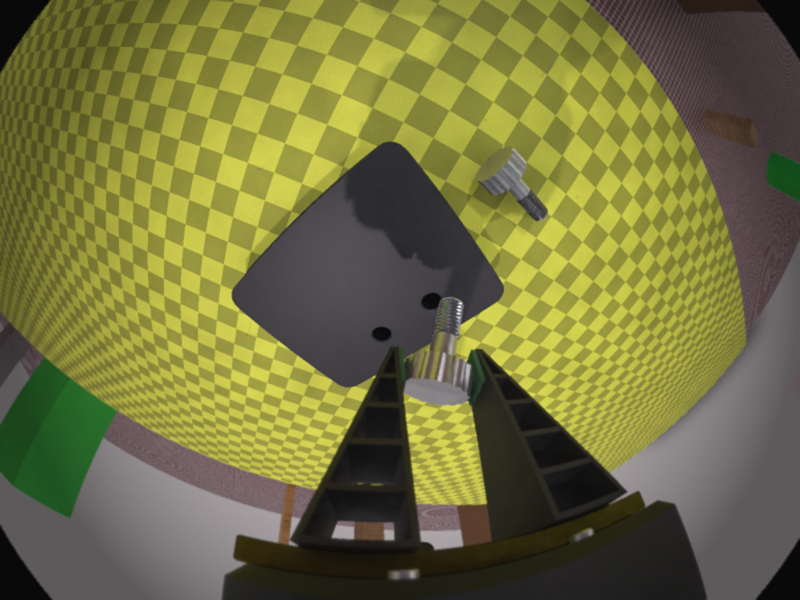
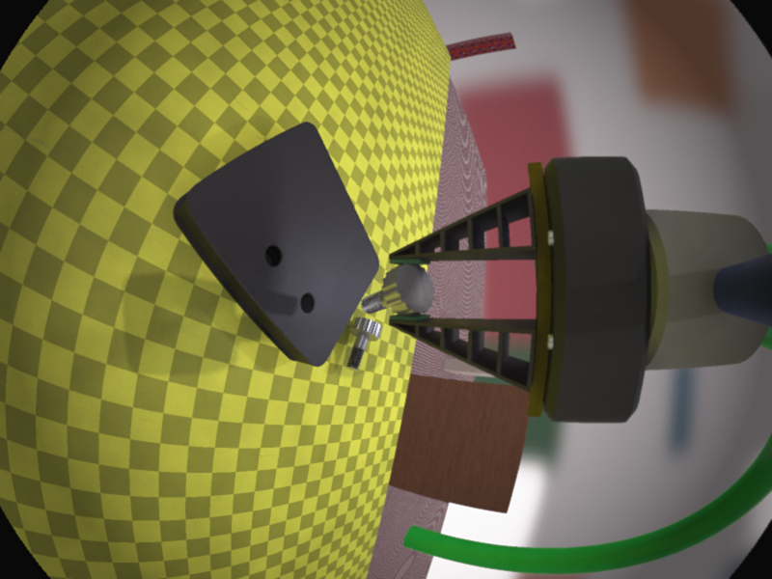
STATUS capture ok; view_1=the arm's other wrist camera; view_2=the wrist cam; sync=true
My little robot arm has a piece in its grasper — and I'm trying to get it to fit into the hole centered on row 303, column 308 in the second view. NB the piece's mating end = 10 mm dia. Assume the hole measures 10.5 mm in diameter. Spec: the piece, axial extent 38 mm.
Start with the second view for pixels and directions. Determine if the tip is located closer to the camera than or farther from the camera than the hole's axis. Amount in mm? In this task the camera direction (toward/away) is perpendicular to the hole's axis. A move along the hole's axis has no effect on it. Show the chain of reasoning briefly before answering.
The second view: tip at (368, 305), hole at (308, 303)
The first view: tip at (451, 304), hole at (431, 302)
Let g be the gap along the axis, d the offset away from the second view's camera, and s the offset downward in the second view
s ≈ -0.3 mm
In the second view it looks 32.4 mm out along the axis: 0.69 g + 0.73 d = 32.4
In the first view it looks 2.6 mm out along the axis: 0.58 g - 0.74 d + 0.34 s = 2.6
Solving: g = 27.8 mm, d = 18.1 mm
So: 18.1 mm farther
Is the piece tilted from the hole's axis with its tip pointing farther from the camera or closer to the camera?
Farther
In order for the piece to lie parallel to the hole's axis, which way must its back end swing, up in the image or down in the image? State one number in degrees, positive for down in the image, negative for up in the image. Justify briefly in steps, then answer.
Tip at (368, 305)
30 mm back along its center line: (404, 291)
If it were straight, that would be at (419, 307)
The difference has a component of 14.7 px up in the image
At about 2.1 px/mm, that's 14.7 / 2.1 = 7.0 mm
Its back end leans asin(7.0 / 30) = 13° that way, so its tip points down in the image
So: 13
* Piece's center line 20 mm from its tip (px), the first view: (443, 347)
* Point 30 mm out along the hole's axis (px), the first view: (441, 341)
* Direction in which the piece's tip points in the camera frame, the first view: [0.24, -0.77, 0.60]
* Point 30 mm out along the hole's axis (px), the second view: (350, 305)
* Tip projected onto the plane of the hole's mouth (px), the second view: (330, 303)
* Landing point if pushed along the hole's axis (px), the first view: (440, 271)
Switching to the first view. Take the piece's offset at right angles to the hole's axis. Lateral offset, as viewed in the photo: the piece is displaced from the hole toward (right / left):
Right
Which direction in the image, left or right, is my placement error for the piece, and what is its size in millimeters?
Right, 8.2 mm
